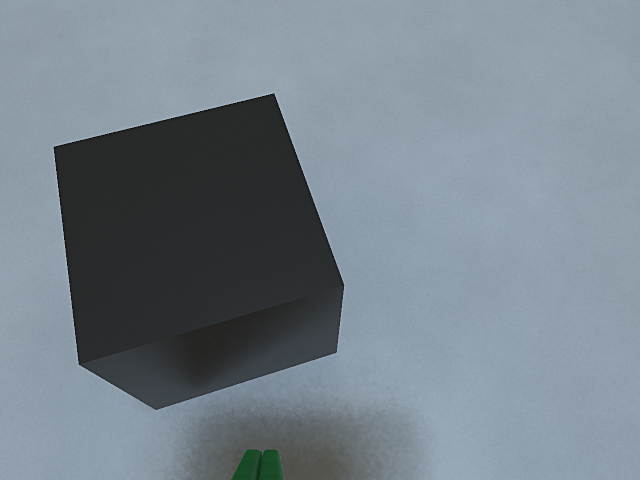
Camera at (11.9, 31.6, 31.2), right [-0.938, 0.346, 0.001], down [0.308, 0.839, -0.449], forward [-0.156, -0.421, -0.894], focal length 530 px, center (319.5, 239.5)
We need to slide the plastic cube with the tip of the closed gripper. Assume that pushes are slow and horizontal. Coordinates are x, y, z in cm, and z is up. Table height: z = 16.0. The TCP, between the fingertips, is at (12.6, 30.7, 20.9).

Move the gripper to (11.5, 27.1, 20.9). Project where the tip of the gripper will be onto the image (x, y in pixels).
(262, 272)

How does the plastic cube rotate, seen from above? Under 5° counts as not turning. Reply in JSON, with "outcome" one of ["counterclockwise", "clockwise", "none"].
{"outcome": "counterclockwise"}
